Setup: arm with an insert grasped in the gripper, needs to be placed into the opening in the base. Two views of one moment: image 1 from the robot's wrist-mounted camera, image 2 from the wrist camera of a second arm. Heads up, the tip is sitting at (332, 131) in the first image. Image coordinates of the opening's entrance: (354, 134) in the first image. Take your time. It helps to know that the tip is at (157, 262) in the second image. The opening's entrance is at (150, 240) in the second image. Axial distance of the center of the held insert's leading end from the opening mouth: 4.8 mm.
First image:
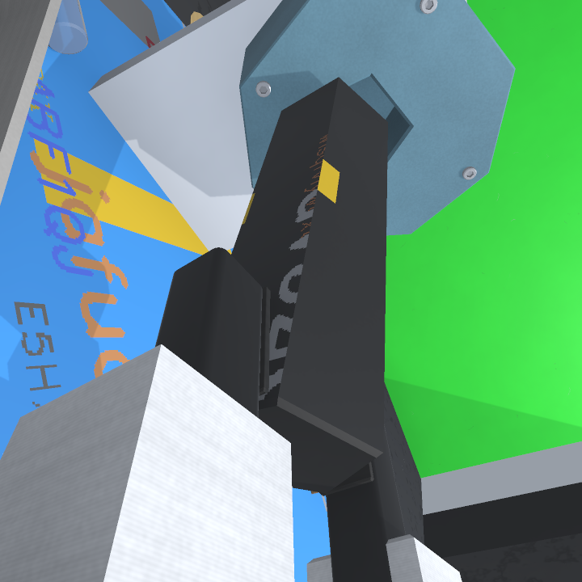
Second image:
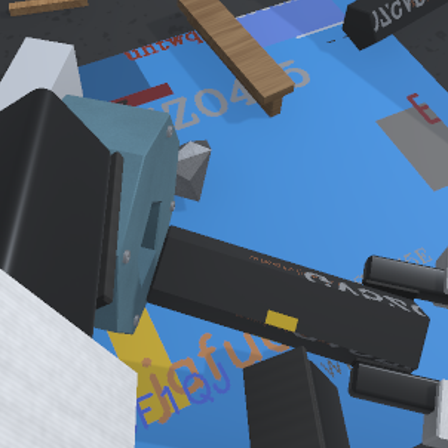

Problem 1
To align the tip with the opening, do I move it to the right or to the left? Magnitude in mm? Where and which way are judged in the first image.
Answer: Right, 7 mm

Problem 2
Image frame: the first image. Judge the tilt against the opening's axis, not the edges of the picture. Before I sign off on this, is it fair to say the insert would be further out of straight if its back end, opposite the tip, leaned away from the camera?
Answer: Yes

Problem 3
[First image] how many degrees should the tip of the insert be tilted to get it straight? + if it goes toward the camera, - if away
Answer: -2°

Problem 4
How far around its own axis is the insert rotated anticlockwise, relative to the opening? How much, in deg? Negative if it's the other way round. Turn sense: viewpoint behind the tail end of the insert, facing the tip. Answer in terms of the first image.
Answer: 8

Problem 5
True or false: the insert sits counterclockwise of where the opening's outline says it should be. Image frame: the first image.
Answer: True.

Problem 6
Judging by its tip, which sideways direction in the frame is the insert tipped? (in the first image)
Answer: Right

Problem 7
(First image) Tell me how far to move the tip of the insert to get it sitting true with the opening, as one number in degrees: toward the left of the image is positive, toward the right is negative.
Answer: 11°

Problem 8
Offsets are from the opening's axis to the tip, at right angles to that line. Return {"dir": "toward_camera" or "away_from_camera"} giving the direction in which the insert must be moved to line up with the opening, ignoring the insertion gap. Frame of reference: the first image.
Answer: {"dir": "away_from_camera"}
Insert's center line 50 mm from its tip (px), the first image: (316, 221)
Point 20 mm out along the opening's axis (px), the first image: (361, 160)
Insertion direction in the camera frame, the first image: [-0.02, -0.67, 0.74]
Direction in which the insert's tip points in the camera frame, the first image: [0.15, -0.72, 0.67]
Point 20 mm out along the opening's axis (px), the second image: (195, 249)
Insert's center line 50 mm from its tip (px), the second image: (267, 296)
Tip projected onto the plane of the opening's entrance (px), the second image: (146, 260)
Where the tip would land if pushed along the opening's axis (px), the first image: (331, 125)

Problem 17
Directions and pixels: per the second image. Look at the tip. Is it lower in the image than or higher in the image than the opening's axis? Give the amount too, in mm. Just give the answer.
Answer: Lower, 9 mm
